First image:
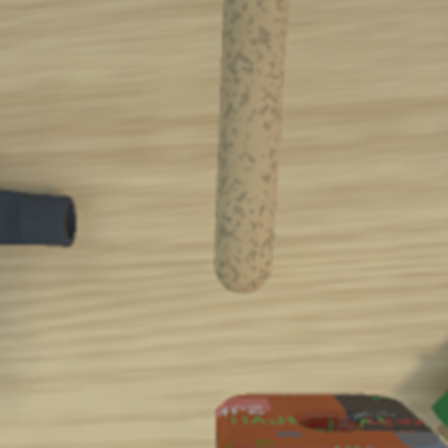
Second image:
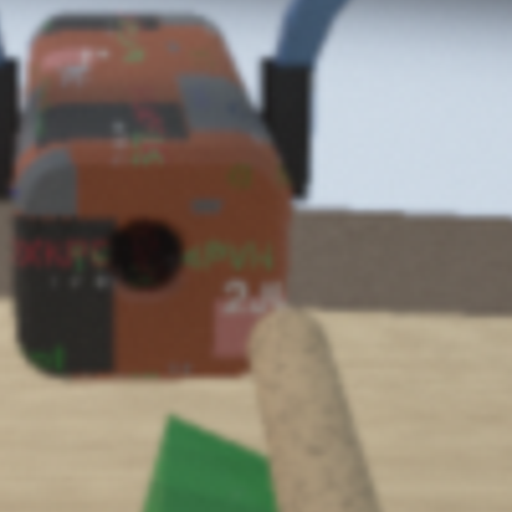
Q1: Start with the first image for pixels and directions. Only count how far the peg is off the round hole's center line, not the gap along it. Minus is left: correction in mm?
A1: 13.4 mm

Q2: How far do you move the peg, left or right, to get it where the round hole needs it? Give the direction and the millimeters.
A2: 13.4 mm right

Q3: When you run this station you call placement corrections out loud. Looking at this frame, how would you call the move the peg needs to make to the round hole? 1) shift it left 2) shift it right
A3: 2

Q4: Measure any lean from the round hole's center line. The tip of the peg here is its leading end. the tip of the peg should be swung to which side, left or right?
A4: right

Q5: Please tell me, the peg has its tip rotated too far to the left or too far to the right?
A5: Too far to the left.
